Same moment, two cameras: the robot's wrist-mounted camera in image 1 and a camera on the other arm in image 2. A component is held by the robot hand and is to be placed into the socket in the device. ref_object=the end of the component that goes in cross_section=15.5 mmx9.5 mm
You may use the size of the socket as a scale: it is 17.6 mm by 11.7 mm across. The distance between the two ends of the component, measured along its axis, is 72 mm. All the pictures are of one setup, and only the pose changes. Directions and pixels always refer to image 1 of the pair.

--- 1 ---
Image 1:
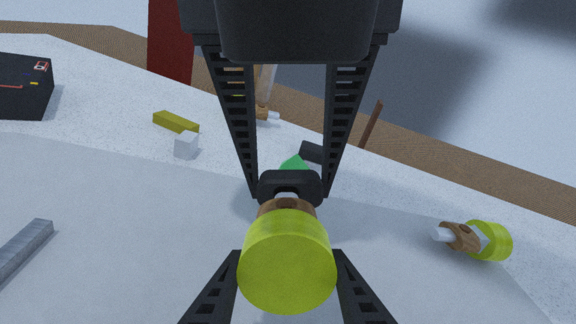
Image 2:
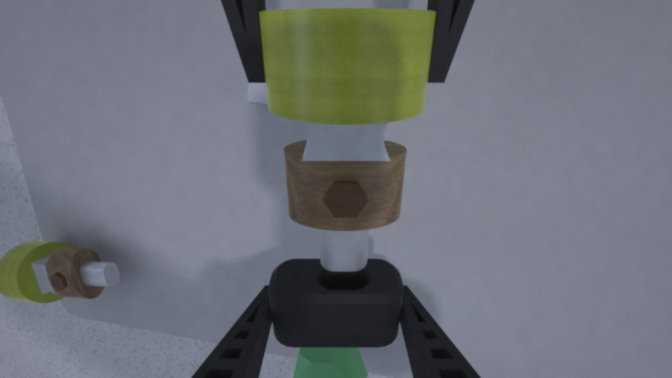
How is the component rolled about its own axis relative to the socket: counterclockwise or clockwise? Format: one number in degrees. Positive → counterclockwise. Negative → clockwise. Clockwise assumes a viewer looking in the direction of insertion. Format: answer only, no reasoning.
0
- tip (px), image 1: (286, 198)
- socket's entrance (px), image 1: (286, 195)
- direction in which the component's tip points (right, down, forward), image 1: [-0.01, -0.29, 0.96]

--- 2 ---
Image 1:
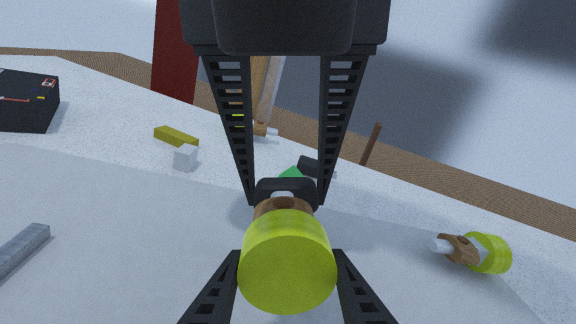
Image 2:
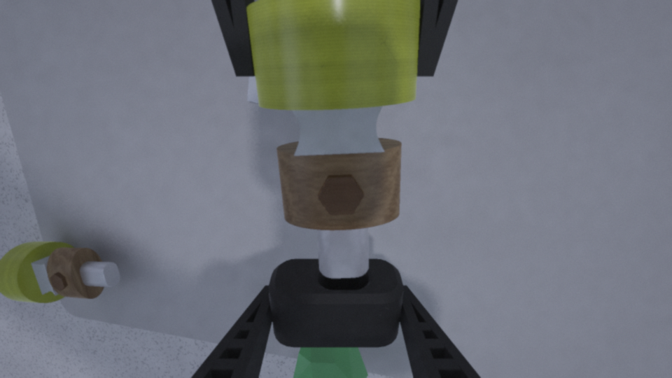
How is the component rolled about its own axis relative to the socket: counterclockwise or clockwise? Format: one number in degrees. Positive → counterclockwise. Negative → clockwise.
0
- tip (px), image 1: (282, 197)
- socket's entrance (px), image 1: (282, 200)
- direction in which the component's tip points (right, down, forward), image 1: [-0.05, -0.31, 0.95]

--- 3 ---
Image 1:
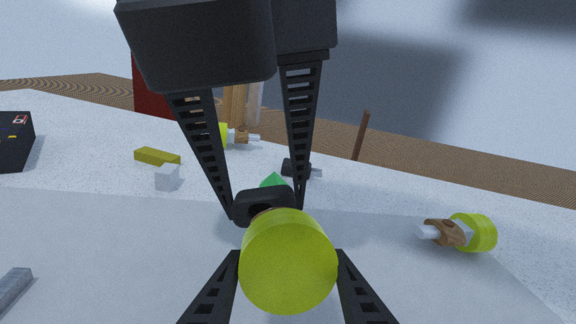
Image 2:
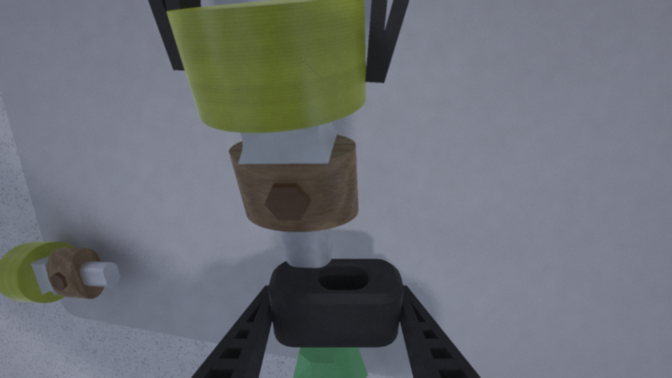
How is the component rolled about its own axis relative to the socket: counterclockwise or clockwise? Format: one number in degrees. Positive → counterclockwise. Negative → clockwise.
-7
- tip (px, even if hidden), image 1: (276, 214)
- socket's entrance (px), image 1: (260, 212)
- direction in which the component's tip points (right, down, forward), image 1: [-0.11, -0.11, 0.99]

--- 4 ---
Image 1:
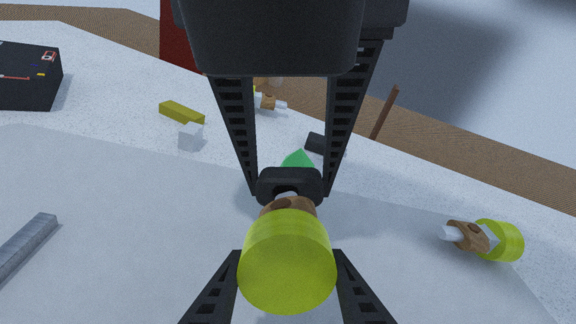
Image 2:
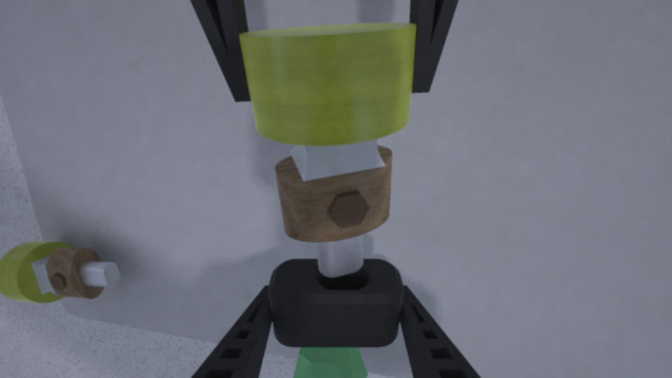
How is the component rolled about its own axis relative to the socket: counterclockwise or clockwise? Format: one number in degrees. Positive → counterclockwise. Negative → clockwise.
17
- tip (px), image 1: (286, 198)
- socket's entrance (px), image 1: (285, 194)
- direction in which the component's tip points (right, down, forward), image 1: [-0.01, -0.29, 0.96]

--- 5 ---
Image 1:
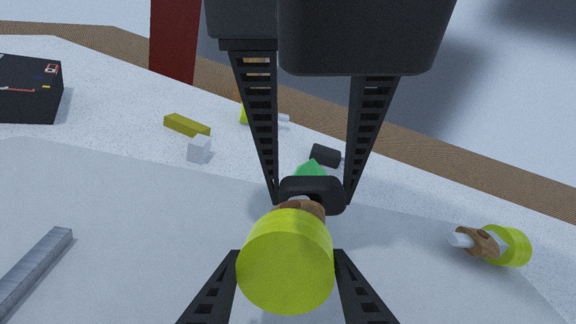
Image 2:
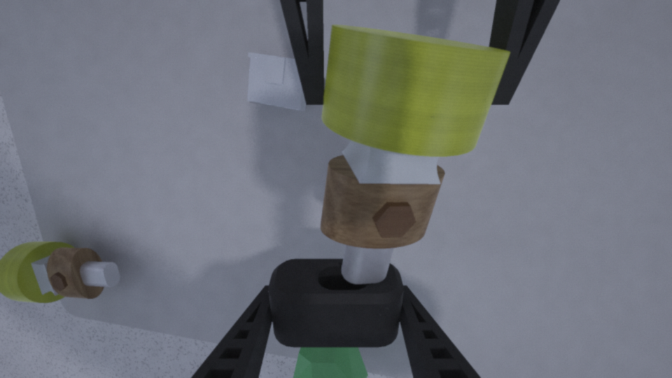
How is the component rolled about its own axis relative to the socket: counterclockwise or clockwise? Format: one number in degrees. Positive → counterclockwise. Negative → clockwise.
13
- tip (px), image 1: (299, 202)
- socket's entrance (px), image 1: (309, 202)
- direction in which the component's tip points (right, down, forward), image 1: [0.12, -0.25, 0.96]

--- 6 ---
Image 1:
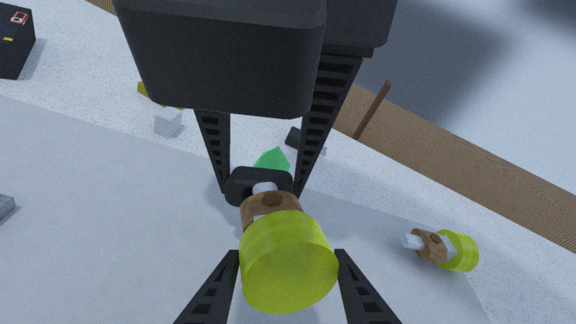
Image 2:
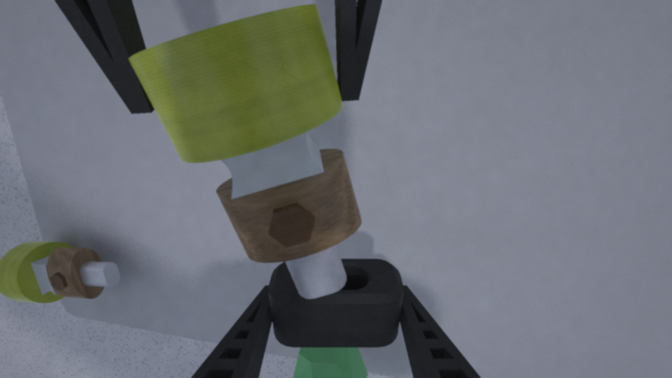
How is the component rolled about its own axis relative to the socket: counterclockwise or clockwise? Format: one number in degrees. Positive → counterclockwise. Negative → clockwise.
6
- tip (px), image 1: (264, 188)
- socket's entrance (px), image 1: (254, 196)
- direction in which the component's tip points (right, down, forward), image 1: [-0.23, -0.41, 0.88]
